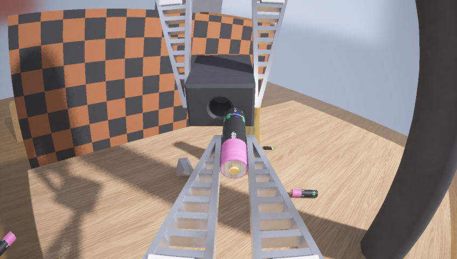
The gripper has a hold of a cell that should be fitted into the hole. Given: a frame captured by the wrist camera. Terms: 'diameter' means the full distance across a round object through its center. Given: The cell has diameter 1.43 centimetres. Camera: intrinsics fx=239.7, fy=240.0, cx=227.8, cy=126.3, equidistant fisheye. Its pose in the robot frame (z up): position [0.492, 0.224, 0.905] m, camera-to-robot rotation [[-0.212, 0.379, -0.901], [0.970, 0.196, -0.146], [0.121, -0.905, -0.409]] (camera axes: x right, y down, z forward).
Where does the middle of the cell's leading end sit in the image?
[234, 117]
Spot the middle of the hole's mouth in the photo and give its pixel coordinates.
[220, 108]
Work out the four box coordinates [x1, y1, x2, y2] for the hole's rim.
[209, 98, 231, 117]
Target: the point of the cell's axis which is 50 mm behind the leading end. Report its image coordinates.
[234, 169]
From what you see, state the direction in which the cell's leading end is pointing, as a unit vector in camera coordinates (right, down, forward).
[0.02, -0.56, 0.83]
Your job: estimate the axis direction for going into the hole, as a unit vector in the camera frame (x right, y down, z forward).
[0.02, -0.56, 0.83]
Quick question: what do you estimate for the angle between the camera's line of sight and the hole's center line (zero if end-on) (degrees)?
30°
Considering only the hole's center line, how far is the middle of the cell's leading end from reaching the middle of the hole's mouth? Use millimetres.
0.2 mm
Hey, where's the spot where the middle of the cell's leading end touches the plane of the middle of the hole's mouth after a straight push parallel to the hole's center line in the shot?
[234, 117]
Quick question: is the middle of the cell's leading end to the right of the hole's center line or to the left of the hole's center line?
right
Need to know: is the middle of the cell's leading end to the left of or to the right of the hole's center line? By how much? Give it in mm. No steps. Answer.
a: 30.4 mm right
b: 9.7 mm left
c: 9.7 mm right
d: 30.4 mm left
c
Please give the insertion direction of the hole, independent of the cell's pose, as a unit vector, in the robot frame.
[-0.96, -0.21, 0.18]
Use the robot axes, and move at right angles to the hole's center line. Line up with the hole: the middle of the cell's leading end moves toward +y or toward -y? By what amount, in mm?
-y, 9.7 mm
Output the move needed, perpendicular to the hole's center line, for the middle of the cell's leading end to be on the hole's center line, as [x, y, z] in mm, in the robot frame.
[3.1, -9.7, 5.4]
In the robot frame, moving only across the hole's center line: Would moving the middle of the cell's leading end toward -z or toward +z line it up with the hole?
+z
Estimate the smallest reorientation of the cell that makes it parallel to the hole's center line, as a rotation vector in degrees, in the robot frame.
[0, 0, 0]
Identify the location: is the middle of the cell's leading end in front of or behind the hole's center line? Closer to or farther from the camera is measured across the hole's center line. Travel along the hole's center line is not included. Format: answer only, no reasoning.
behind
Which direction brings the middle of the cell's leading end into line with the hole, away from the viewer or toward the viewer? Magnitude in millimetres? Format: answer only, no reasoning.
toward, 6.2 mm
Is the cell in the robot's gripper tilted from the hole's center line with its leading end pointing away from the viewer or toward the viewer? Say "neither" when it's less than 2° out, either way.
neither
